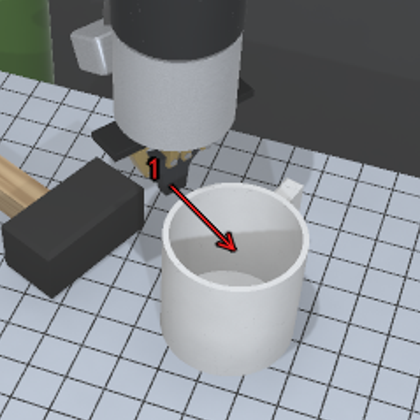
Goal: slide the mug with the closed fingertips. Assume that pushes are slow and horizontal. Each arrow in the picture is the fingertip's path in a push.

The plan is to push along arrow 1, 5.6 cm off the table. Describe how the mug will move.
It slides along with almost no turn.
